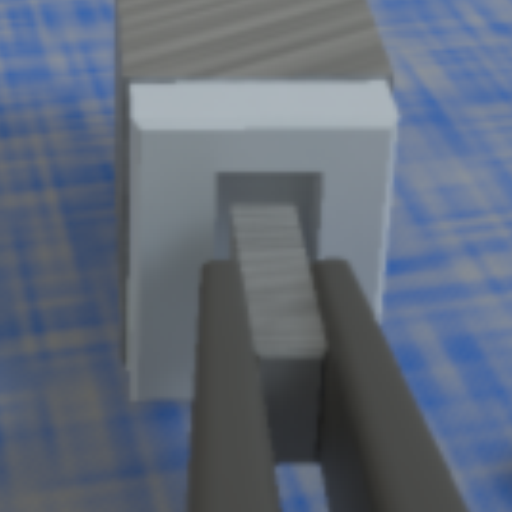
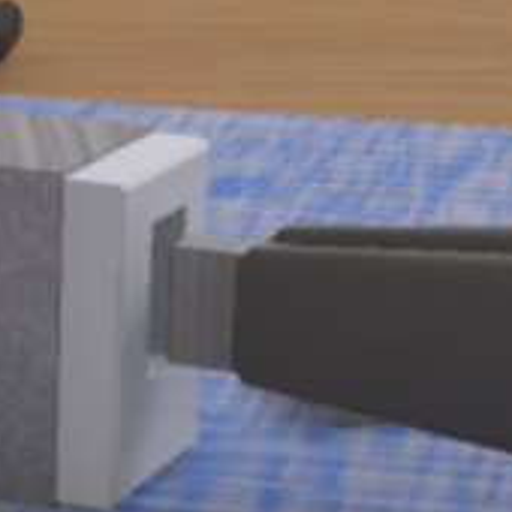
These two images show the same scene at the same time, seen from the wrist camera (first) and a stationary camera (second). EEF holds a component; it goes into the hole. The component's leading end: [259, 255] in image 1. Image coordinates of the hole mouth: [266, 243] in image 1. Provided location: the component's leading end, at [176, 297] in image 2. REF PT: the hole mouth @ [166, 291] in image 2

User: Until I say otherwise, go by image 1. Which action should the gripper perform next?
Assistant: It's lined up and straight, so guide it straight in.
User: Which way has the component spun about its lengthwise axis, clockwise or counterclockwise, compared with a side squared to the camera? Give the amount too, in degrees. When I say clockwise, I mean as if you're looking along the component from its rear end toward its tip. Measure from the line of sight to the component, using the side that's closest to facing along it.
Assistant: clockwise, 11°
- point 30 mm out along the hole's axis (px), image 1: [303, 442]
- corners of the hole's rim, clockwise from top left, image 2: [151, 223], [186, 203], [181, 357], [146, 381]
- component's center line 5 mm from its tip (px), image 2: [212, 302]
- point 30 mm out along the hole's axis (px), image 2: [390, 320]
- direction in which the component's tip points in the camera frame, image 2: [-0.92, -0.16, 0.35]
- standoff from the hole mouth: 1.7 mm
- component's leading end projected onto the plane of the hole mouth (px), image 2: [163, 296]
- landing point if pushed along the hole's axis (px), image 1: [257, 246]
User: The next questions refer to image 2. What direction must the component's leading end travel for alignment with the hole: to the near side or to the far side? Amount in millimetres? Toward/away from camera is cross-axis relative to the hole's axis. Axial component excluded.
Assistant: far side, 0.9 mm
